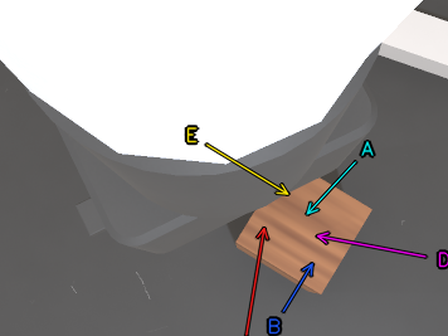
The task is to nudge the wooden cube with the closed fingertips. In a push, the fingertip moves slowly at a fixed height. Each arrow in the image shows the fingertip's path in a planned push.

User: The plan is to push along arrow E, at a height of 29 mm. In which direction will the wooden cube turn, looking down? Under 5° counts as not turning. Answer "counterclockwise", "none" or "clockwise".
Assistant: clockwise
